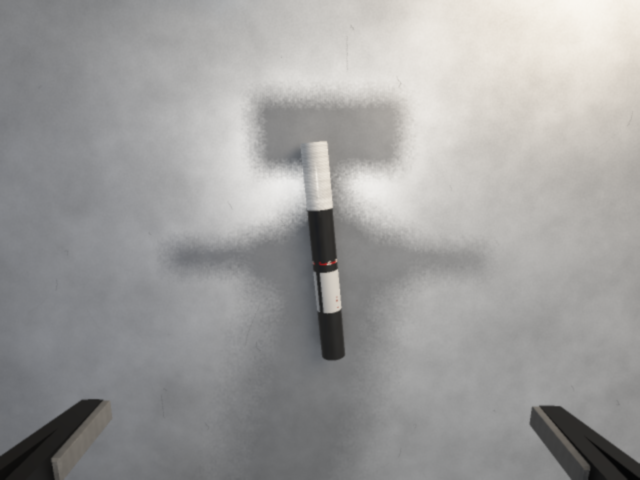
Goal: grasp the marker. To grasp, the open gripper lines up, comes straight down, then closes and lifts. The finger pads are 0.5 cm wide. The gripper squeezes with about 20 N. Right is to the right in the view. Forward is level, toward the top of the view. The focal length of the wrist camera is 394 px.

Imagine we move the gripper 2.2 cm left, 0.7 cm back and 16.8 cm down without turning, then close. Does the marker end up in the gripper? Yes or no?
Yes
